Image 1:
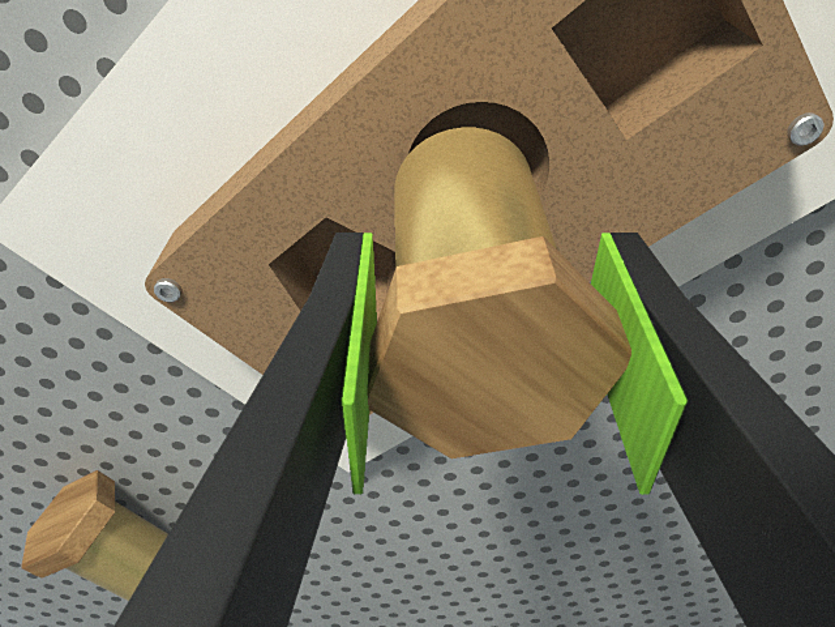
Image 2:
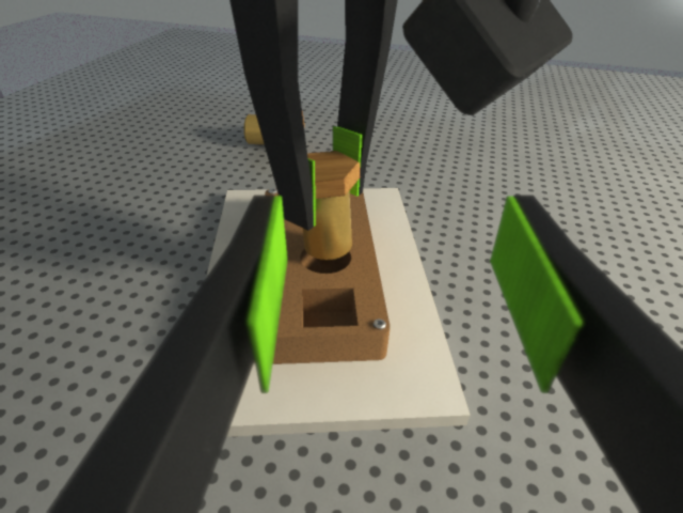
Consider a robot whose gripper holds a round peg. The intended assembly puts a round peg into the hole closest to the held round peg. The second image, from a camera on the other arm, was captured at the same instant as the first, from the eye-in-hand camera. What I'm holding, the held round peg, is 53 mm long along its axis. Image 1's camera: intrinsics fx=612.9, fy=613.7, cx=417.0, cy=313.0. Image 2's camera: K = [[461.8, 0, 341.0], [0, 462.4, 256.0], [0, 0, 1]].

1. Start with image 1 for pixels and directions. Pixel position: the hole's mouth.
[477, 173]

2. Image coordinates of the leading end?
[462, 186]

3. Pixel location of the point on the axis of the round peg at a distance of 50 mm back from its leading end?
[493, 367]

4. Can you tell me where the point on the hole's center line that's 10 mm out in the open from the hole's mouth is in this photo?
[480, 195]

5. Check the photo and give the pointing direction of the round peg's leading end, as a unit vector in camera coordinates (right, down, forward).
[-0.04, -0.68, 0.73]

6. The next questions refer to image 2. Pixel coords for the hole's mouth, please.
[325, 257]

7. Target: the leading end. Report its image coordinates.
[328, 247]

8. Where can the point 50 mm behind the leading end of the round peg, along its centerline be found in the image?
[321, 171]

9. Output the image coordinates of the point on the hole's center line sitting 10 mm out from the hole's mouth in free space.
[325, 243]

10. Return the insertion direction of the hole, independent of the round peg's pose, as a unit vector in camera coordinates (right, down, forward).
[-0.02, 0.78, 0.62]

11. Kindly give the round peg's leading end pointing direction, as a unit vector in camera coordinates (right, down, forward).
[0.06, 0.79, 0.61]

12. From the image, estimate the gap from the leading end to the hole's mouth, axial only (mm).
5 mm

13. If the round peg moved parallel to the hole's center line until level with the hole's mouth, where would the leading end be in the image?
[328, 253]

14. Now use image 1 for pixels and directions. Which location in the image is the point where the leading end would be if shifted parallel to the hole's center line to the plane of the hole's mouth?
[460, 175]

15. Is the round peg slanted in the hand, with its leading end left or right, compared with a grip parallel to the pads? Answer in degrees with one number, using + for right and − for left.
-2

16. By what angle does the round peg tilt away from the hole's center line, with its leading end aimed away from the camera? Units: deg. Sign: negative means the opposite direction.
-4

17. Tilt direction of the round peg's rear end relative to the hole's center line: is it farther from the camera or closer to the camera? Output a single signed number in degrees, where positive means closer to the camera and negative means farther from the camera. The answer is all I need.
-4

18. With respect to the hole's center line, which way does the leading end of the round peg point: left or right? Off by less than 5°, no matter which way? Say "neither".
neither

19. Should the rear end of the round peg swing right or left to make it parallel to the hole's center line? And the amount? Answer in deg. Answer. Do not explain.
left, 1°

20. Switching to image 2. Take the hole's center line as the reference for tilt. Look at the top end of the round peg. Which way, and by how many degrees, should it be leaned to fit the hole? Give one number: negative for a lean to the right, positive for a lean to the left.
-5°

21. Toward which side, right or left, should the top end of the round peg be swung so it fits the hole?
right
